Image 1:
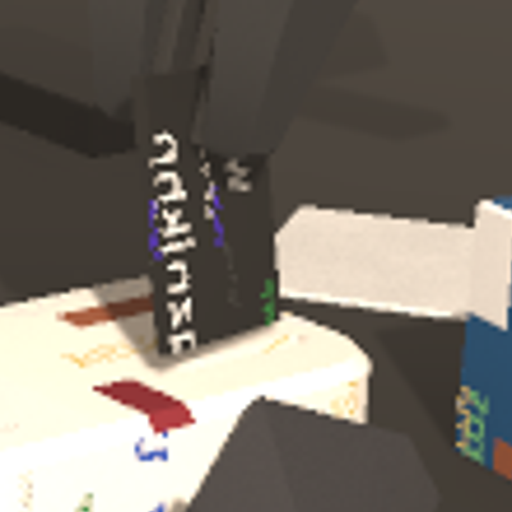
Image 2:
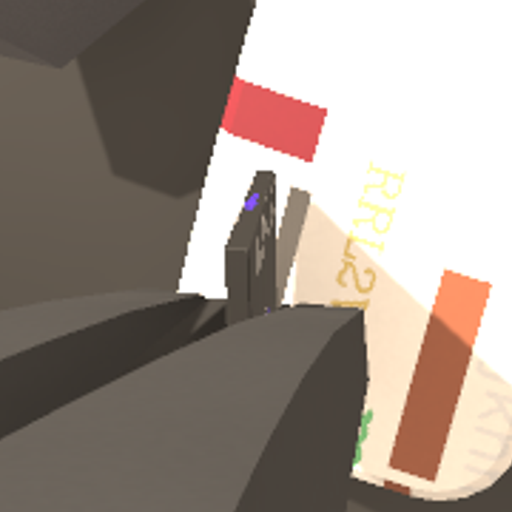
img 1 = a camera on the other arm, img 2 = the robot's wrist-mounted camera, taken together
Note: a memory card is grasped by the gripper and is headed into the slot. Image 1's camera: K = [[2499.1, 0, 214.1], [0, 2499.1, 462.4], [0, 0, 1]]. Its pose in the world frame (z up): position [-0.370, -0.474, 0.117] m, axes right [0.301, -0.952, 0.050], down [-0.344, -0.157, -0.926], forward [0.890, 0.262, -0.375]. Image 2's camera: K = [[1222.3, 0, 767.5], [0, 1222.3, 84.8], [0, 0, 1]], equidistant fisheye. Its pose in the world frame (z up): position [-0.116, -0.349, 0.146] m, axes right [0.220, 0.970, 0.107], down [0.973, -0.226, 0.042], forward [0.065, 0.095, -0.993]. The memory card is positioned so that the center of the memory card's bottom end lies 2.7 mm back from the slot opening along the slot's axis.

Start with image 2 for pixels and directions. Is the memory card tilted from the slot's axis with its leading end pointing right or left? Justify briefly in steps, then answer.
Leading end at (267,279)
10 mm back along its center line: (260,307)
If it were straight, that would be at (238,299)
The difference has a component of 20.2 px right
At about 9.25 px/mm, that's 20.2 / 9.25 = 2.2 mm
Its tail end leans asin(2.2 / 10) = 13° that way, so its leading end points left
Answer: left
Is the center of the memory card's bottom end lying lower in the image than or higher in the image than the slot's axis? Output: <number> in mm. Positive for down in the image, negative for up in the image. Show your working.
Leading end at (267,279), slot at (273,293)
Gap along the axis ≈ 2.7 mm
Pushed straight in, it lands at (274,275)
Its miss has a component of 18.3 px up in the image
Scale that way ≈ 8.9 px/mm
Offset = 18.3 / 8.9 = 2.1 mm
Answer: -2.1
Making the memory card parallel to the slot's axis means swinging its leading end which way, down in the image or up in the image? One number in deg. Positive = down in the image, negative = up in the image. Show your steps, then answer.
Leading end at (267,279)
10 mm back along its center line: (260,307)
If it were straight, that would be at (238,299)
The difference has a component of 8.6 px down in the image
At about 9.76 px/mm, that's 8.6 / 9.76 = 0.9 mm
Its tail end leans asin(0.9 / 10) = 5° that way, so its leading end points up in the image
Answer: +5
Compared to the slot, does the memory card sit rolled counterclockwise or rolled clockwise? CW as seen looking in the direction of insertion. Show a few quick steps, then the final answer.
Across its leading end, its midline runs from (257,279) to (276,280)
Matched to the slot, that would run from (257,277) to (276,282)
So it's rolled about 15° counterclockwise
Answer: counterclockwise
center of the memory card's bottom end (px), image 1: (222,337)
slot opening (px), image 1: (230,354)
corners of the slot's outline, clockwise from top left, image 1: (145,371), (297,333), (312,339), (160,377)
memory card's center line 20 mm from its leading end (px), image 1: (205,170)
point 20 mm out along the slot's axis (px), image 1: (239,194)
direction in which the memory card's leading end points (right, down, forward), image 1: [0.10, 0.98, 0.19]
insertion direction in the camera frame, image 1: [-0.05, 0.93, 0.37]
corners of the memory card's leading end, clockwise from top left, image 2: (256,170), (275,171), (279,383), (261,383)
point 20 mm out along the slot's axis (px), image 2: (215,336)
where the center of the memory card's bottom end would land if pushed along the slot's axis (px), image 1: (220,359)
